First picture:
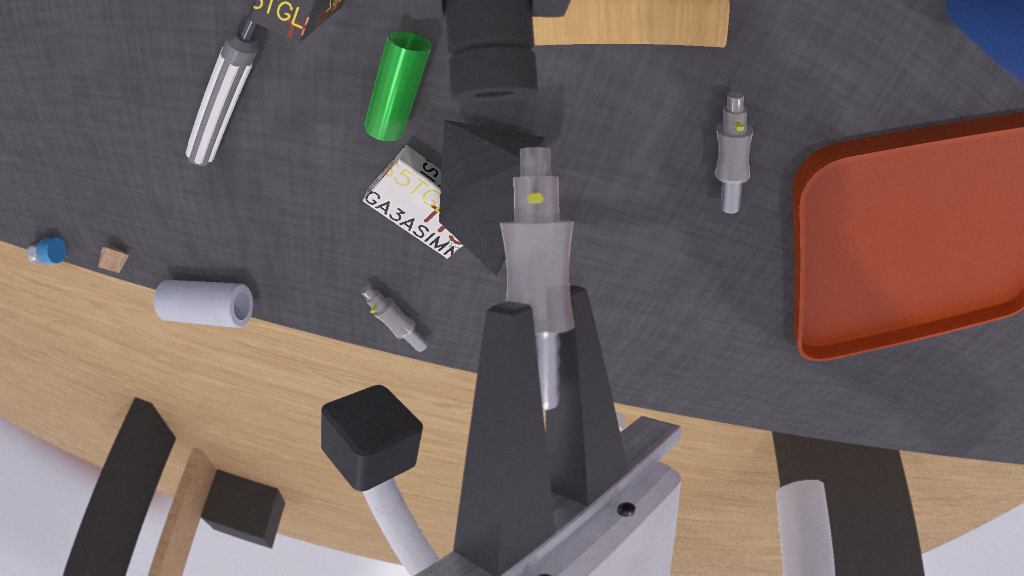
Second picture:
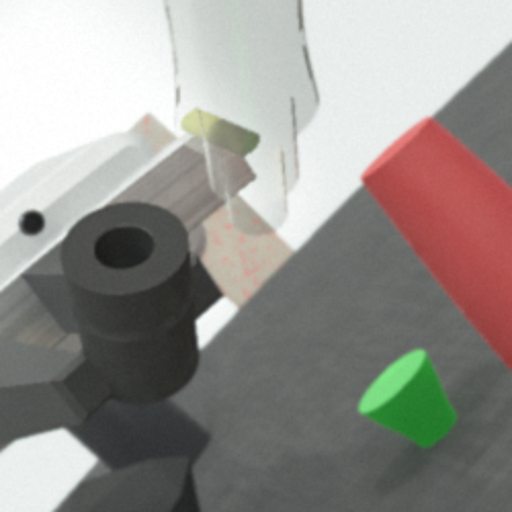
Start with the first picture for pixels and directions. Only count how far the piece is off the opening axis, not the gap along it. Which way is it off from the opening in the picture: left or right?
Right
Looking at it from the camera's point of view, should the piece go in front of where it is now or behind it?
front
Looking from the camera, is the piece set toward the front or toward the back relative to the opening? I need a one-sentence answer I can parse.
It is set toward the back.
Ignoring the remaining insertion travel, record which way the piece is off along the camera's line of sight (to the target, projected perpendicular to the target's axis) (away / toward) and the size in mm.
Away, 15 mm
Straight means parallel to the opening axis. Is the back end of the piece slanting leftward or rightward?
It slants leftward.
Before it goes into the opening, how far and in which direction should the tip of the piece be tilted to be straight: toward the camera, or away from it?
3.0° toward the camera
